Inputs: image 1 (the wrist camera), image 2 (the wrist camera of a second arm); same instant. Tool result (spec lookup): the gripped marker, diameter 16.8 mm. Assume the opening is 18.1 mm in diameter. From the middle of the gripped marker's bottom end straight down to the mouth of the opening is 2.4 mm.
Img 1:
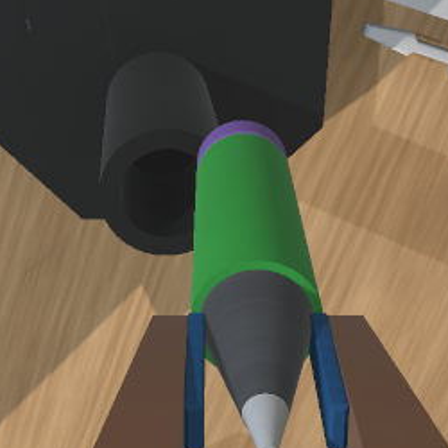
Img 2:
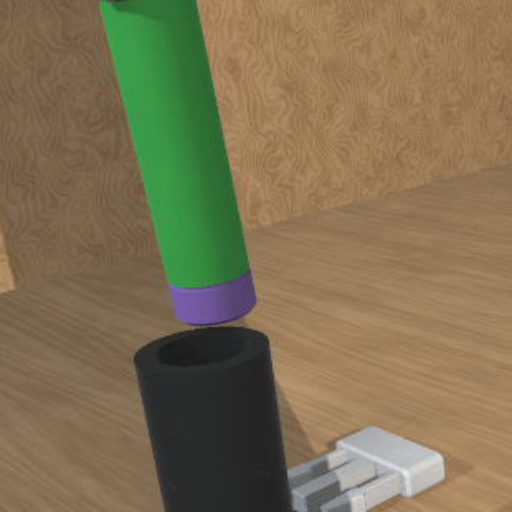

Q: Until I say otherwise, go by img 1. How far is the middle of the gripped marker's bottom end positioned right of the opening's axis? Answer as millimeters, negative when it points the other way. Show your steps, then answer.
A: Leading end at (241, 161), opening at (167, 193)
Gap along the axis ≈ 2.4 mm
Pushed straight in, it lands at (240, 157)
Its miss has a component of 79.0 px right
Scale that way ≈ 5.27 px/mm
Offset = 79.0 / 5.27 = 15.0 mm
Final answer: 15.0
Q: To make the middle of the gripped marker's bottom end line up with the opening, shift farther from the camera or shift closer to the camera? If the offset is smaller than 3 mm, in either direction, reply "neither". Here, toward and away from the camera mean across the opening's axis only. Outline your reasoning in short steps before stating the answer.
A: Img 1: leading end at (241, 161), opening at (167, 193)
Img 2: leading end at (217, 311), opening at (201, 349)
Let g be the gap along the axis, d the offset away from img 1's camera, and s the offset to the right in img 1
s ≈ 15.0 mm
In img 1 it looks -4.6 mm out along the axis: 0.37 g + 0.92 d - 0.11 s = -4.6
In img 2 it looks 7.1 mm out along the axis: 0.94 g - 0.17 d + 0.28 s = 7.1
Solving: g = 2.3 mm, d = -4.1 mm
Final answer: farther
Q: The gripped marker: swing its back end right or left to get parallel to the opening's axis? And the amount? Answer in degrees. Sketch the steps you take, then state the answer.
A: Leading end at (241, 161)
50 mm back along its center line: (253, 283)
If it were straight, that would be at (282, 284)
The difference has a component of 28.7 px left
At about 7.34 px/mm, that's 28.7 / 7.34 = 3.9 mm
Its back end leans asin(3.9 / 50) = 4° that way, so its leading end points right
Final answer: 4° right
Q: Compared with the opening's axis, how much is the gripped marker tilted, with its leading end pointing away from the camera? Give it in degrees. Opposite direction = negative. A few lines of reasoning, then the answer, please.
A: If it were straight, the gripped marker would be seen about 21° from end-on
It's seen about 19° from end-on
Its back end leans 21 - 19 = 2° closer to the camera, so its leading end points farther from the camera
Final answer: 2
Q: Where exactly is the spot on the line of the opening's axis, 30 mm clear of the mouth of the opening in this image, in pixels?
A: (174, 262)
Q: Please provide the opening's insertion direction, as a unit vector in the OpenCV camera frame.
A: [-0.08, -0.34, 0.94]
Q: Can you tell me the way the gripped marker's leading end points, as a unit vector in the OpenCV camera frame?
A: [0.00, -0.33, 0.94]
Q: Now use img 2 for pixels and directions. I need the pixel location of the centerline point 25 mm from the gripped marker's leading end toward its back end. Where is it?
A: (190, 192)
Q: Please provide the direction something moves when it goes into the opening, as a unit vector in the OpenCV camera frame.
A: [0.07, 0.90, 0.43]
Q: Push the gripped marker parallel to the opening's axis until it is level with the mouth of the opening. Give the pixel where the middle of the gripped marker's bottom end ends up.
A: (219, 322)
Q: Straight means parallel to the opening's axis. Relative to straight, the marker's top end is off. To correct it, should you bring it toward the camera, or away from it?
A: away
